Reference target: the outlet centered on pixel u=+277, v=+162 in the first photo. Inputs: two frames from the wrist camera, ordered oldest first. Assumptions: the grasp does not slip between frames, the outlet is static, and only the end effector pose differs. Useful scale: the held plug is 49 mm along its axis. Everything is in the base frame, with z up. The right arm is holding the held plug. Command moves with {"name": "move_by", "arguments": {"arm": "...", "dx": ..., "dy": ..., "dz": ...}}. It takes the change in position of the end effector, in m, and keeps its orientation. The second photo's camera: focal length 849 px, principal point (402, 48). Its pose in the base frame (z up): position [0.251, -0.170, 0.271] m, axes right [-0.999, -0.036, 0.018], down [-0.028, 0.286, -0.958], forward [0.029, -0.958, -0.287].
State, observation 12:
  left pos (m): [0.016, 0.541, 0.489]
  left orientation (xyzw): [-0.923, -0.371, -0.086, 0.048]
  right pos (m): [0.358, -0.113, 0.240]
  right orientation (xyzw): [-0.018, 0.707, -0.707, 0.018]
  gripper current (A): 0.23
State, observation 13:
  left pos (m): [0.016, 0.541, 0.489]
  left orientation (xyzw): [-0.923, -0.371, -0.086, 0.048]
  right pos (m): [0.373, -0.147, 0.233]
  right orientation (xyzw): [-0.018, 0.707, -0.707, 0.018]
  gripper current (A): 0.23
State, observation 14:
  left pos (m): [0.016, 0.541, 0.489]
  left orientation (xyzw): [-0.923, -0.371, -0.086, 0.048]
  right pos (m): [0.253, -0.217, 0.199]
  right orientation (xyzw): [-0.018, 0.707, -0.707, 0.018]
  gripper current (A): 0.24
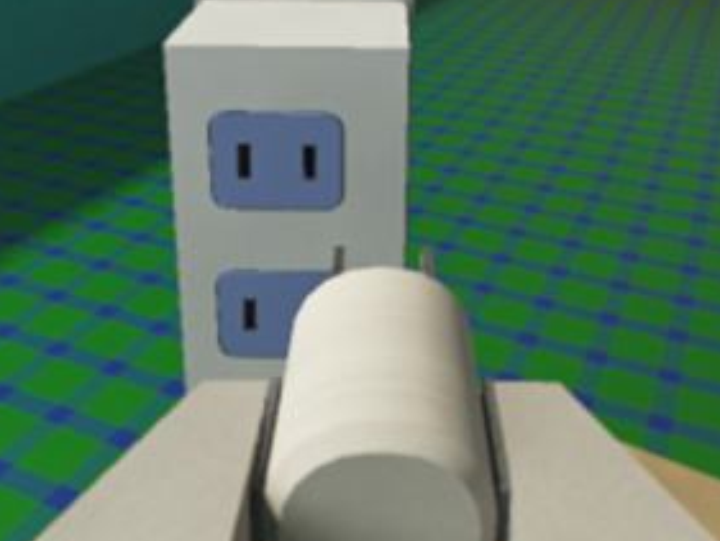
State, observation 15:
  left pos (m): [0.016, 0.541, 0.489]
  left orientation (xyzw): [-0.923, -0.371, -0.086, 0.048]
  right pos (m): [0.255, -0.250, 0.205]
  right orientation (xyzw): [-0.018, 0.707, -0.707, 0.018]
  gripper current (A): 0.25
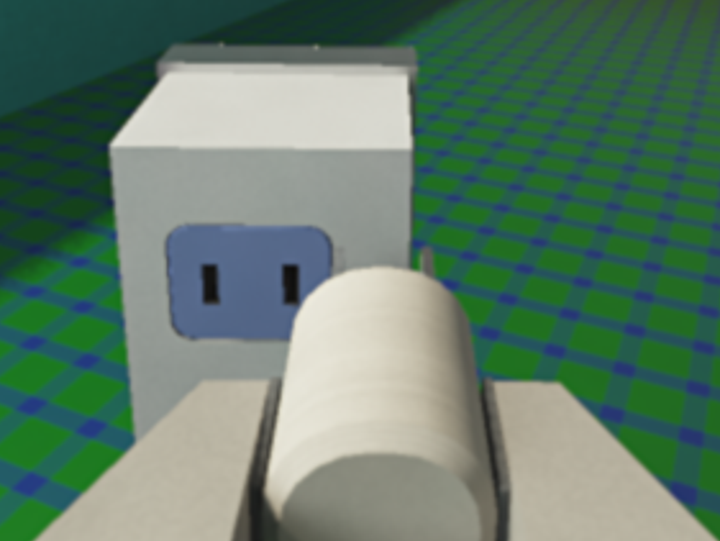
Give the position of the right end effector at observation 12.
[0.358, -0.113, 0.240]
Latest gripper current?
0.25 A
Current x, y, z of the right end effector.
[0.255, -0.250, 0.205]
